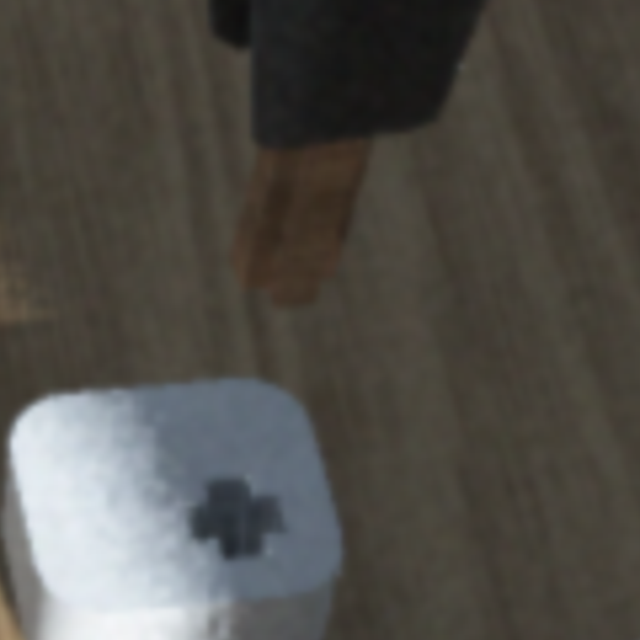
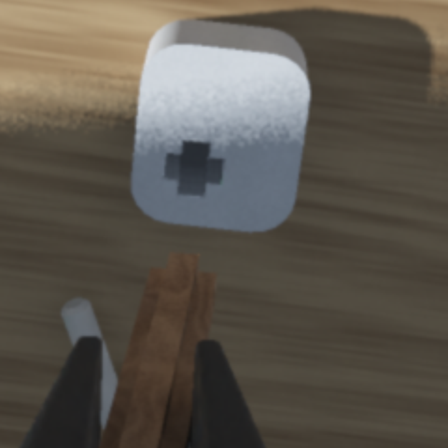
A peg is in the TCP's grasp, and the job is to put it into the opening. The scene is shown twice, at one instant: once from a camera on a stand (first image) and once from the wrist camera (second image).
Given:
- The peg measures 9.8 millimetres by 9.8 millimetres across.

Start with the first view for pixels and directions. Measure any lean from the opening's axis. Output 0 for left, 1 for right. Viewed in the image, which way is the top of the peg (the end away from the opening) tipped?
1
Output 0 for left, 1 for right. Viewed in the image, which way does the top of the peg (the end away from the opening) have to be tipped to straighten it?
0
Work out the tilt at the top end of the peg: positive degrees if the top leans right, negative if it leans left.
+3°
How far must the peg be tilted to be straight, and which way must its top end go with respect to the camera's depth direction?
3 degrees, top end away from the camera
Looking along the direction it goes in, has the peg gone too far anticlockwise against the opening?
Yes
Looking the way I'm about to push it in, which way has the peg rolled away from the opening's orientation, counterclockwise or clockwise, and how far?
Counterclockwise, 3°.
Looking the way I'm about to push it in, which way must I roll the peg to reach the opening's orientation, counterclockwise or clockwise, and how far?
Clockwise, 3°.
